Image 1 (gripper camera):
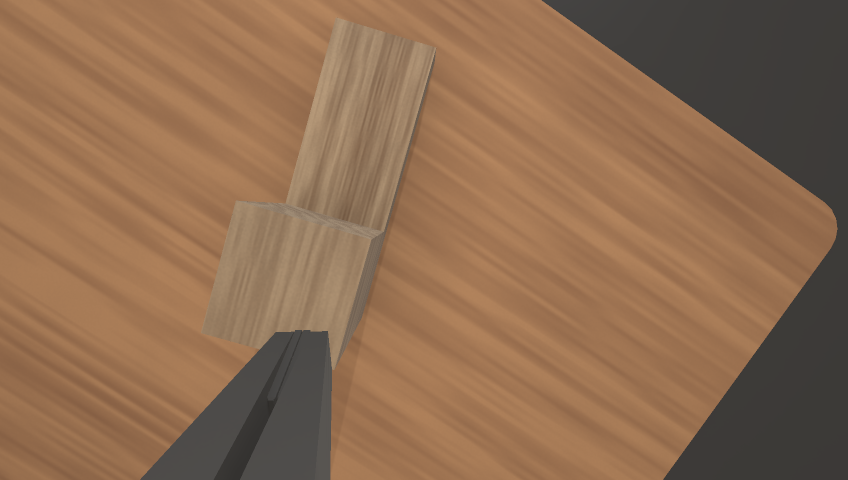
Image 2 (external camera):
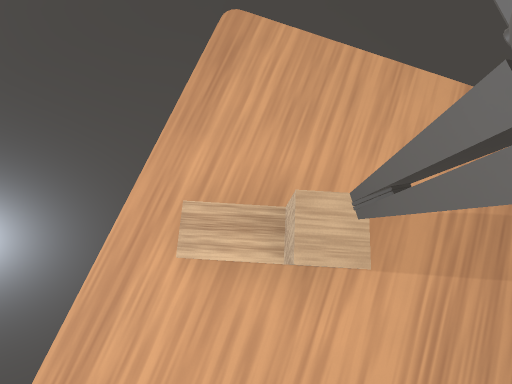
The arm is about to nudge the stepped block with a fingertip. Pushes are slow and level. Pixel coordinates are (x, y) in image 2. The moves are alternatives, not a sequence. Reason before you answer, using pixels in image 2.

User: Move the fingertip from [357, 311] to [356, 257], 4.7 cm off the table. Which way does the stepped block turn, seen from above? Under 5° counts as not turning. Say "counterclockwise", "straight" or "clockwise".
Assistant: Center of mass: [288, 233]
Looking along the push, its line passes 3.3 cm right of the center of mass.
Pushing on the right turns it counterclockwise.
Answer: counterclockwise

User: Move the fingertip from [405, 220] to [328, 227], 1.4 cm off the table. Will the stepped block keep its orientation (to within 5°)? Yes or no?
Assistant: Center of mass: [288, 233]
Looking along the push, its line passes 0.3 cm right of the center of mass.
That leaves almost no lever to turn it.
Answer: Yes

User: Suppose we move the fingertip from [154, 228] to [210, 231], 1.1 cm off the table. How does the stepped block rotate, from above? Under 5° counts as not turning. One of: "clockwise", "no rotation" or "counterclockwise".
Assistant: Center of mass: [288, 233]
The line of the push goes through the center of mass.
That leaves almost no lever to turn it.
Answer: no rotation

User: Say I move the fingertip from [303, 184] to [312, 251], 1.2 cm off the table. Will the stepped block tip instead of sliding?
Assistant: Center of mass: [288, 233]
The push is 1.2 cm up, and the edge of the base is 1.8 cm past the center of mass.
Tipping takes table friction over about 1.5, and most tables have less.
Answer: No.
